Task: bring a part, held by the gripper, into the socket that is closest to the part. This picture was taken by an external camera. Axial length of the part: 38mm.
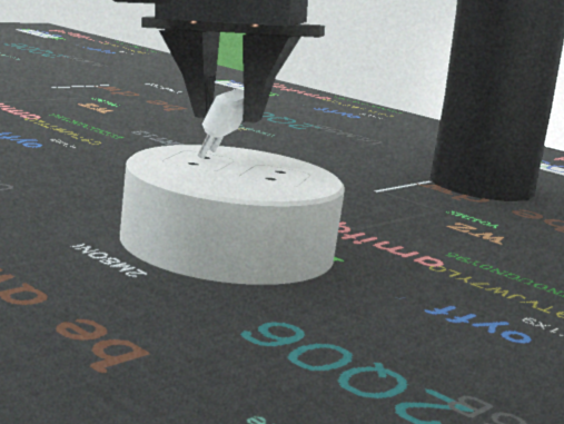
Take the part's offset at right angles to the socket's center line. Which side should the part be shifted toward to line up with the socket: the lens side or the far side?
the lens side
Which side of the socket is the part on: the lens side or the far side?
the far side
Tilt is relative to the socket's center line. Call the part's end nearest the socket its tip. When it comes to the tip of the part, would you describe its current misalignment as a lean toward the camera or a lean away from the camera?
Away
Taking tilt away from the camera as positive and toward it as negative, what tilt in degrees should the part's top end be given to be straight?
+7°
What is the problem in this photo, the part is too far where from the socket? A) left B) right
B
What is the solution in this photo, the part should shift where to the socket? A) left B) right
A
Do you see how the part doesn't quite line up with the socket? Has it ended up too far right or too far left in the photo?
It's ended up too far right.
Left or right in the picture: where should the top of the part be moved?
Left
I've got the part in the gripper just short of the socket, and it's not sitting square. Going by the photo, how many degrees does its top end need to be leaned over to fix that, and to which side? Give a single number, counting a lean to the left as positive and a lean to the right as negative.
20°
